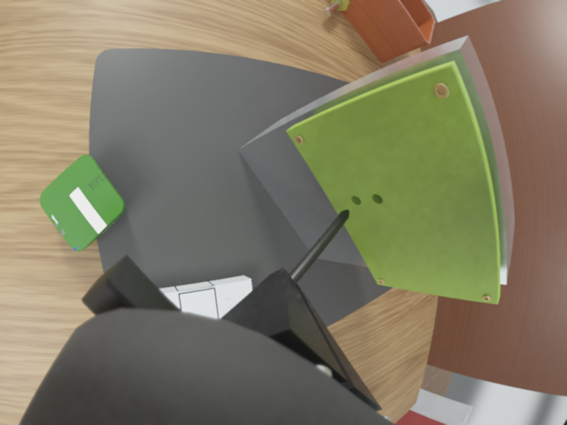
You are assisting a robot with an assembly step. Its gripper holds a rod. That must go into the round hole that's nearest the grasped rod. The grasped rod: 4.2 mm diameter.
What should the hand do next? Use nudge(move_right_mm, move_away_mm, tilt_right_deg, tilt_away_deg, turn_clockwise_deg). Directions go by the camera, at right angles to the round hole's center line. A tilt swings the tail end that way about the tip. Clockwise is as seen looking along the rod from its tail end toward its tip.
nudge(0.1, 0.1, 0, 0, 0)

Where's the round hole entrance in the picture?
[356, 200]

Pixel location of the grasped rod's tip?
[347, 211]

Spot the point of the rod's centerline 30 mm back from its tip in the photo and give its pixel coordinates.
[303, 265]

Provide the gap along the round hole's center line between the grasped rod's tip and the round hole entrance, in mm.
7.1 mm

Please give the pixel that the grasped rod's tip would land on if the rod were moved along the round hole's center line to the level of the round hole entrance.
[356, 200]

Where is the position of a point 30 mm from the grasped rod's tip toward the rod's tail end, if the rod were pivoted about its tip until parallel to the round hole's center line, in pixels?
[303, 265]

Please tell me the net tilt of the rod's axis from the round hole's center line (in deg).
0°
